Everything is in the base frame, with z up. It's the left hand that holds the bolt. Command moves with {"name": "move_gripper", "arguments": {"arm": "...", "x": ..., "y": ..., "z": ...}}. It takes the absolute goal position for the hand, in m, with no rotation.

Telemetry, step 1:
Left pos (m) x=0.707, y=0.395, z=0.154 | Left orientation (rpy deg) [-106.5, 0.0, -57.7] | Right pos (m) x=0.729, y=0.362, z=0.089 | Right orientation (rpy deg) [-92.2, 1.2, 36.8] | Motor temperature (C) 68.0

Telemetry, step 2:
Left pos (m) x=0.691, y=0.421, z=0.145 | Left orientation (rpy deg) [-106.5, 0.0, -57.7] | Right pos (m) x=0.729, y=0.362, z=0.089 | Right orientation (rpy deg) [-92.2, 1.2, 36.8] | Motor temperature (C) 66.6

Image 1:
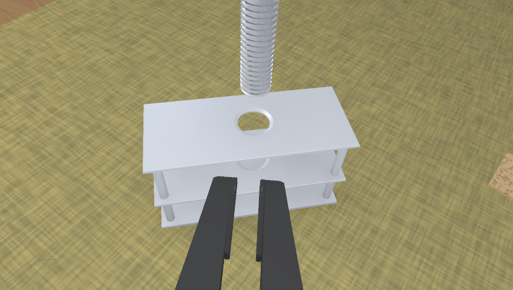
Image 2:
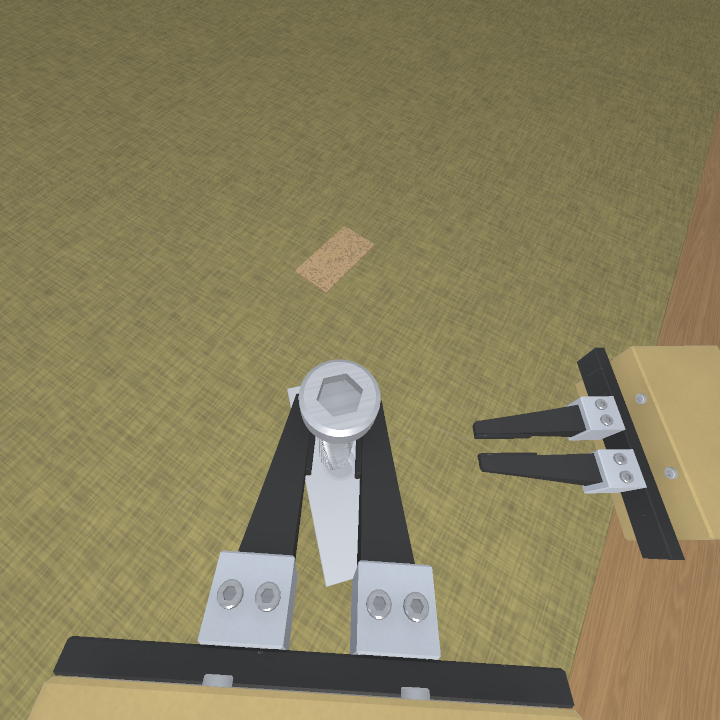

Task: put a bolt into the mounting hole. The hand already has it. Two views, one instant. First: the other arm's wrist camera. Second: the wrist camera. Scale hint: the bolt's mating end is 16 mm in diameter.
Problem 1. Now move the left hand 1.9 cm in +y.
{"name": "move_gripper", "arguments": {"arm": "left", "x": 0.691, "y": 0.440, "z": 0.145}}
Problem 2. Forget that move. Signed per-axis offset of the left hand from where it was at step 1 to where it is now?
x=-0.016, y=0.026, z=-0.009
